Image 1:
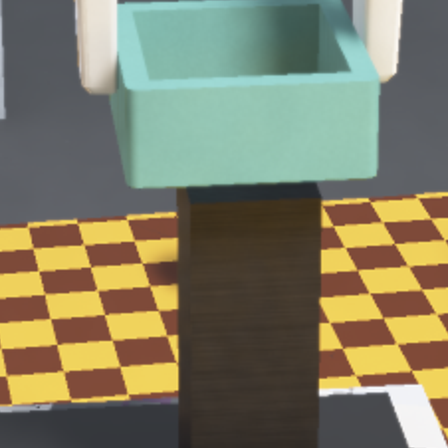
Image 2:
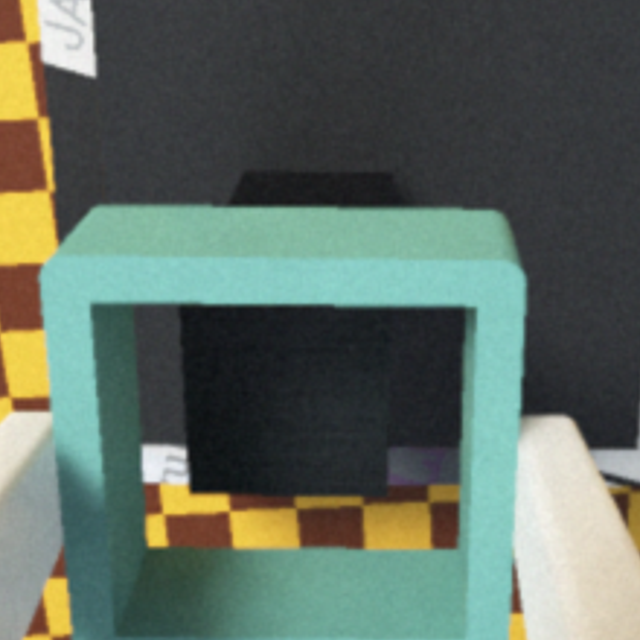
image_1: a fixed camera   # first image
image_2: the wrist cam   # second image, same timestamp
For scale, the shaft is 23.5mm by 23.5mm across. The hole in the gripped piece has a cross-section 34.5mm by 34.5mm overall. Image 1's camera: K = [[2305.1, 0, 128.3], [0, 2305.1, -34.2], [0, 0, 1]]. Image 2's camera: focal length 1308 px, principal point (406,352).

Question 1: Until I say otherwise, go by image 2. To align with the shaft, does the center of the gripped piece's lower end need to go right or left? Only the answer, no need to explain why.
left
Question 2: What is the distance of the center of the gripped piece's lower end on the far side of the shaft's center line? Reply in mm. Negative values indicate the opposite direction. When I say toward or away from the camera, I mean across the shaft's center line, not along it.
-4
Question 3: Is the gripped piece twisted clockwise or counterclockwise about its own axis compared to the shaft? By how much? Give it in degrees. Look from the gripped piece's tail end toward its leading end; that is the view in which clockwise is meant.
0°
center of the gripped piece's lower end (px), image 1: (237,135)
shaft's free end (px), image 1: (247,174)
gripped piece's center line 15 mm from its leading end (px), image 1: (237,56)
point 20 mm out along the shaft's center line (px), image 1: (247,71)
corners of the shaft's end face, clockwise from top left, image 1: (176,151), (301,145), (322,197), (190,203)
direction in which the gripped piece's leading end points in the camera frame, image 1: [0.01, 0.95, 0.32]
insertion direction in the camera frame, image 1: [0.01, 0.95, 0.32]
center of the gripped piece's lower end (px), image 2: (301,404)
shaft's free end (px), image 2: (286,403)
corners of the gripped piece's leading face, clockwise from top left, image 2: (84,204), (510,209), (495,583), (112,580)
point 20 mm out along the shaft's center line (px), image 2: (270,481)
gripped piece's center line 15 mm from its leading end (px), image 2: (289,465)
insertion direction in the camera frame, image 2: [-0.01, -0.35, 0.94]
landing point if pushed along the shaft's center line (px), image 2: (306,372)
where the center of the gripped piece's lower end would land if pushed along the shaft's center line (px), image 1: (237,183)
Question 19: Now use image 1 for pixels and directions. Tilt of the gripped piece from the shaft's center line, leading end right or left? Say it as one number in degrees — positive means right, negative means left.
0
